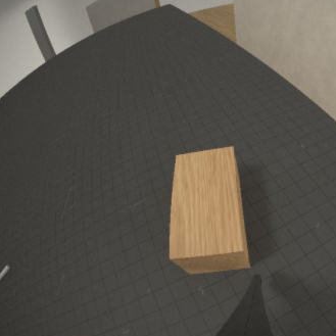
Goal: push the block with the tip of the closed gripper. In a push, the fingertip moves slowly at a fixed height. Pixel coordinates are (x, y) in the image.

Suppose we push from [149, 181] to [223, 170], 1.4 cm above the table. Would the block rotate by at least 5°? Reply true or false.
true

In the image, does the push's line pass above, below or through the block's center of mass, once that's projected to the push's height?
Above it

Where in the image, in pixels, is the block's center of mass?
[210, 210]

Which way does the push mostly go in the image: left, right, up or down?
right
